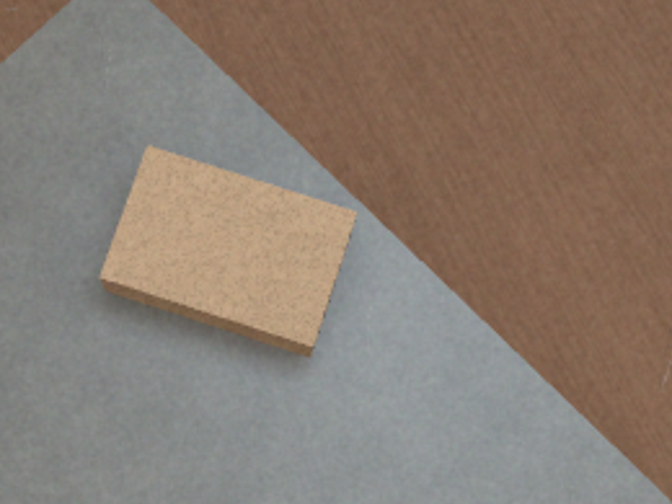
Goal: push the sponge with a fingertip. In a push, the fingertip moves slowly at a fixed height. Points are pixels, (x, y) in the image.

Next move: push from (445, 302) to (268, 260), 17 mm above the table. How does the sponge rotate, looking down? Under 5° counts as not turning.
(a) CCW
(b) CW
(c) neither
c
